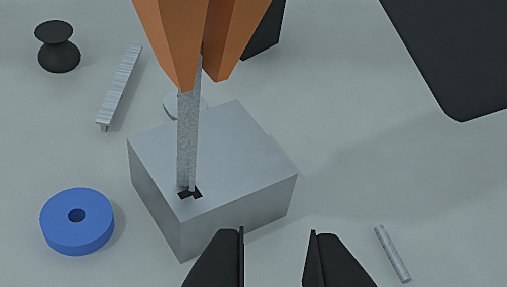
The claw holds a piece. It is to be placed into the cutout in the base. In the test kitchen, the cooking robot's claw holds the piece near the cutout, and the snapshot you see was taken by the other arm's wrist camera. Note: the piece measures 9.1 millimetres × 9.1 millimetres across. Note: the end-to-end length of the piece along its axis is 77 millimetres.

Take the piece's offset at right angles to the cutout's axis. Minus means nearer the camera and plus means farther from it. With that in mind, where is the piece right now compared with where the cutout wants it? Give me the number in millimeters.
+4.4 mm
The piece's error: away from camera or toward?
Away from the camera.
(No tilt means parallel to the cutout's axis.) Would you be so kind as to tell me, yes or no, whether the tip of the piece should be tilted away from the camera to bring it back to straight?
Yes
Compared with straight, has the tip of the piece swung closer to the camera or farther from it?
closer
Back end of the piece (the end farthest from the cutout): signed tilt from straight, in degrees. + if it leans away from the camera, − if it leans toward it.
3°
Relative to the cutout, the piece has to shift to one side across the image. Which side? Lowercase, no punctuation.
right
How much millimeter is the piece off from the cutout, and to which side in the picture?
1.4 mm to the left
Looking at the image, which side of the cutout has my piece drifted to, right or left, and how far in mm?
Left, 1.4 mm
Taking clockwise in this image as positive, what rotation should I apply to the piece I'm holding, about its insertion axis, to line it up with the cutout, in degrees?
-31°
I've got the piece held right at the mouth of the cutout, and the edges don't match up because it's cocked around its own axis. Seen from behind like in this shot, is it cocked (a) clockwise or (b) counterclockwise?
a
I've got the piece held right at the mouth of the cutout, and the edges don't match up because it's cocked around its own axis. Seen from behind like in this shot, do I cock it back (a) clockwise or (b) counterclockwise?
b
